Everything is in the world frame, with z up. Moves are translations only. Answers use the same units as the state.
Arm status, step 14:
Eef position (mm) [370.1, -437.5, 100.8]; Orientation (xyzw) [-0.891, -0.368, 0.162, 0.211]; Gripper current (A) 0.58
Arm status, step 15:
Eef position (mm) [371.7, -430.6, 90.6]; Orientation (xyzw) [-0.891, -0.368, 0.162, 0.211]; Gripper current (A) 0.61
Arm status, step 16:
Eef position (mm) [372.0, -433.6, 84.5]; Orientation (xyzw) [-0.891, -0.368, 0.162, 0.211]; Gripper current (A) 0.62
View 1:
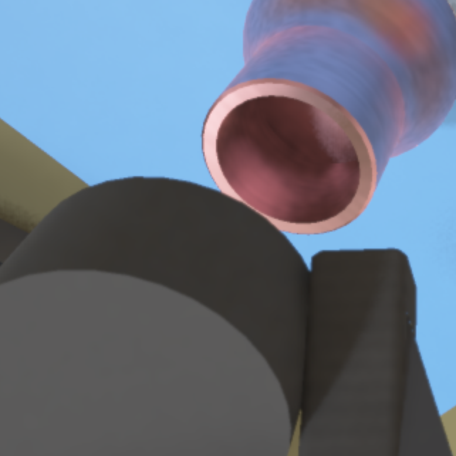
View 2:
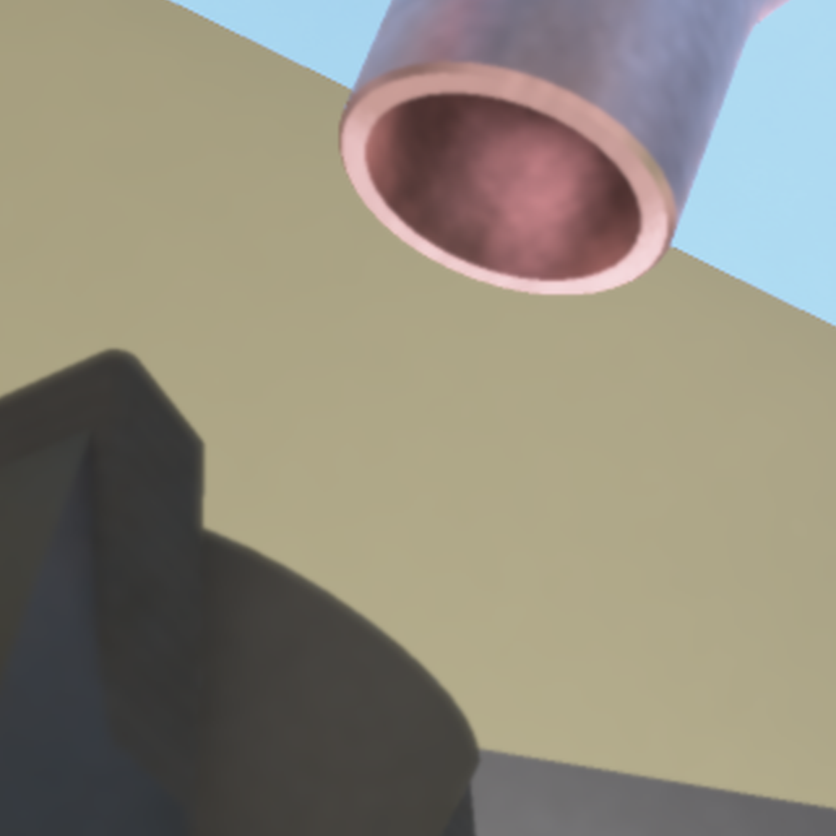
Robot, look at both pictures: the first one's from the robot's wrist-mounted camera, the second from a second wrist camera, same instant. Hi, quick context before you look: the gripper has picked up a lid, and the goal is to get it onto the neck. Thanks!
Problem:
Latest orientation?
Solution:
[-0.891, -0.368, 0.162, 0.211]
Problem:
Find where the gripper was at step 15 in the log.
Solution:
[371.7, -430.6, 90.6]
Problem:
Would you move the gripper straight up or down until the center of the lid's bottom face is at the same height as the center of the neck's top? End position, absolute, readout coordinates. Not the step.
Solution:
[372.0, -433.6, 53.7]
